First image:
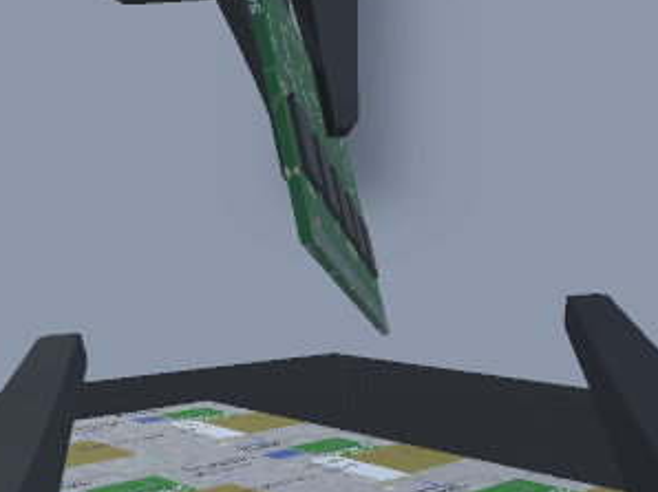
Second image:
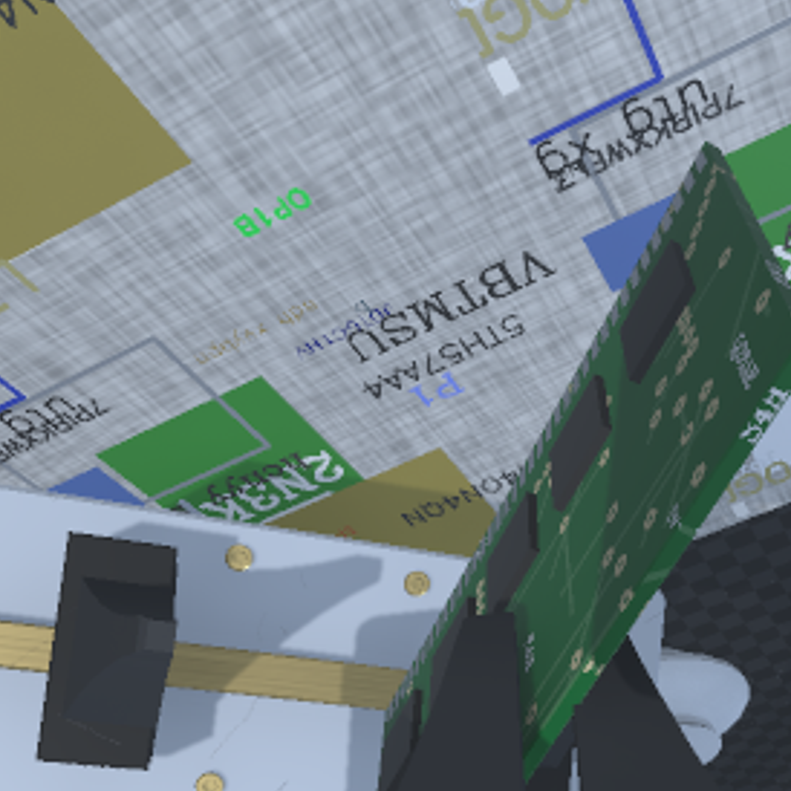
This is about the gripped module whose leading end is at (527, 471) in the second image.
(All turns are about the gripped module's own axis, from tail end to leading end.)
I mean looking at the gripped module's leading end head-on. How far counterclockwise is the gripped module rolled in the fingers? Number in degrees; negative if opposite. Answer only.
+30

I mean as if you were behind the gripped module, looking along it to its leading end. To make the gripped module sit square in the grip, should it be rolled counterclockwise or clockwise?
Counterclockwise
